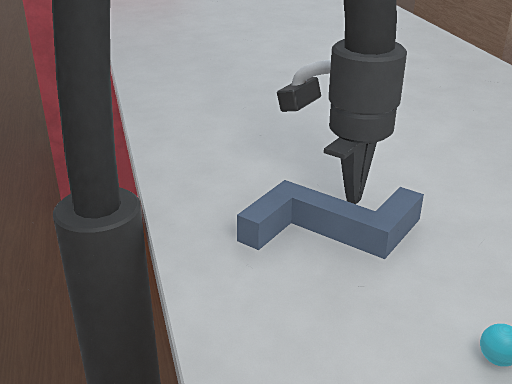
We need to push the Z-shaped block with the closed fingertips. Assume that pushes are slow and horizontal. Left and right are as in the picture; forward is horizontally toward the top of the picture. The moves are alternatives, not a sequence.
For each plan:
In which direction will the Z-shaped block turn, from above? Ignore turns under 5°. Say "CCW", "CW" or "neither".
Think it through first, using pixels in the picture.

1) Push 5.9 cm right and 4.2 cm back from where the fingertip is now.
Center of mass: (331, 217)
Path: (353, 201) to (415, 222)
Looking along the push, its line passes 5.7 cm left of the center of mass.
Pushing on the left turns it clockwise.
Answer: CW

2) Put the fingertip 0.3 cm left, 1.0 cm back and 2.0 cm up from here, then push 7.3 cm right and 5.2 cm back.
Center of mass: (331, 217)
Path: (353, 190) to (433, 216)
Looking along the push, its line passes 4.6 cm left of the center of mass.
Pushing on the left turns it clockwise.
Answer: CW

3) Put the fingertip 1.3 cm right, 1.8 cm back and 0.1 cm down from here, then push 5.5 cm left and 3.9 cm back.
Center of mass: (331, 217)
Path: (367, 211) to (320, 231)
The line of the push goes through the center of mass.
That leaves almost no lever to turn it.
Answer: neither

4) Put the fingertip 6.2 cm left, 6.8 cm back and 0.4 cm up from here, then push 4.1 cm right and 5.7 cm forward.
Center of mass: (331, 217)
Path: (302, 233) to (336, 203)
Looking along the push, its line passes 1.4 cm left of the center of mass.
Pushing on the left turns it clockwise.
Answer: CW

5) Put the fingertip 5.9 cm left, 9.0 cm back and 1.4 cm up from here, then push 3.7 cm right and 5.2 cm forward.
Center of mass: (331, 217)
Path: (307, 238) to (338, 209)
Looking along the push, its line passes 0.1 cm right of the center of mass.
That leaves almost no lever to turn it.
Answer: neither

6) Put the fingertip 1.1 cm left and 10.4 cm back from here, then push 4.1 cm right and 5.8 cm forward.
Center of mass: (331, 217)
Path: (357, 258) to (389, 225)
Looking along the push, its line passes 4.8 cm right of the center of mass.
Pushing on the right turns it counterclockwise.
Answer: CCW

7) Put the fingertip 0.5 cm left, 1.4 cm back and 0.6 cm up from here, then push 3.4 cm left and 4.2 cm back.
Center of mass: (331, 217)
Path: (351, 203) to (324, 225)
Looking along the push, its line passes 0.2 cm right of the center of mass.
That leaves almost no lever to turn it.
Answer: neither

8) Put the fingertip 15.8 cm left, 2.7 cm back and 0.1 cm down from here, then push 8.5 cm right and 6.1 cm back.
Center of mass: (331, 217)
Path: (209, 215) to (292, 249)
Looking along the push, its line passes 5.7 cm right of the center of mass.
Pushing on the right turns it counterclockwise.
Answer: CCW
